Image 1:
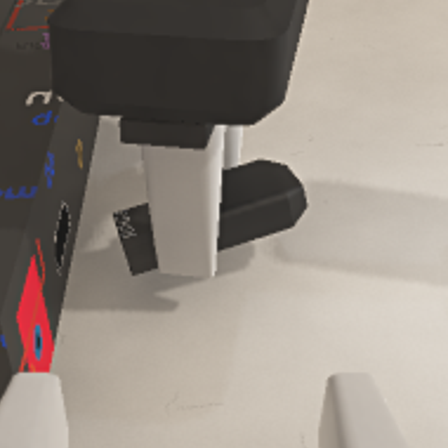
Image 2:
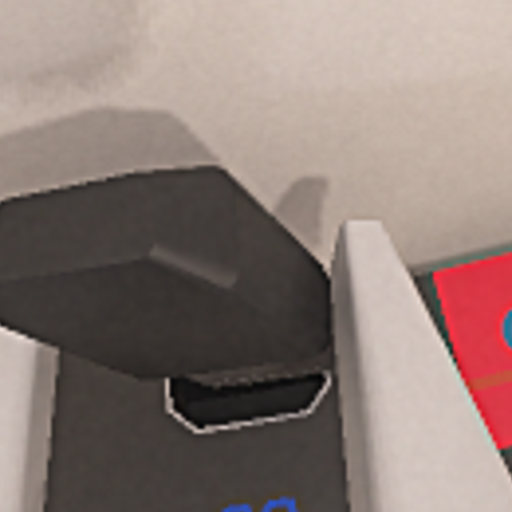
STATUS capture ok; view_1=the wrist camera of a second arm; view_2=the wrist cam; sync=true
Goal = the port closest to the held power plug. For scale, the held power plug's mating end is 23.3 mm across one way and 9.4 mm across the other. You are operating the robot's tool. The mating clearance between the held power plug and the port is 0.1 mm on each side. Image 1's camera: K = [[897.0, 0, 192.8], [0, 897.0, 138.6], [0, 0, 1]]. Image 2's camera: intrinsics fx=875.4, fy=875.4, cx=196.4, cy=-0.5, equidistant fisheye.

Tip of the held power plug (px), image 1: (121, 241)
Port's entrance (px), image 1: (62, 233)
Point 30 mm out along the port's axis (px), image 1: (169, 226)
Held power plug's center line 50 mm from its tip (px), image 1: (292, 187)
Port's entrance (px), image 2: (248, 391)
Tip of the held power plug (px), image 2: (270, 346)
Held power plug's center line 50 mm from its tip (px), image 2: (75, 232)
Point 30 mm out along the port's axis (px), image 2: (218, 318)
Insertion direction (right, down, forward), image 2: [0.17, 0.67, 0.72]
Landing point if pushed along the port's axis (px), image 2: (281, 384)
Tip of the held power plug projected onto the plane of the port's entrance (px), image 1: (59, 245)
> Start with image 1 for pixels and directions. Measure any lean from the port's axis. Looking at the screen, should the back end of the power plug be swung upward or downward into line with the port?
downward
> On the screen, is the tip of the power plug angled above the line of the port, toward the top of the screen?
No
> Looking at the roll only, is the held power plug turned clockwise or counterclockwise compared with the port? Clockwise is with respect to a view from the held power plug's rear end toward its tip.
Clockwise
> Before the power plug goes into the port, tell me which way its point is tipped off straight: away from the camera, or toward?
Toward
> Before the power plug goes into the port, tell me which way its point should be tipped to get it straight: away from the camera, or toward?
Away
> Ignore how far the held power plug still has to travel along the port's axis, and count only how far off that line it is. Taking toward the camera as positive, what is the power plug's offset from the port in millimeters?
3.9 mm
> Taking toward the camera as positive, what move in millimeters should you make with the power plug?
-3.9 mm
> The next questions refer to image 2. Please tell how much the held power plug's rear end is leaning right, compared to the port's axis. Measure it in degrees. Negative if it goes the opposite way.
-16
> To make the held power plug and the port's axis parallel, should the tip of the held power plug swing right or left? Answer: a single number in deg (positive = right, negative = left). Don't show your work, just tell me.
-16
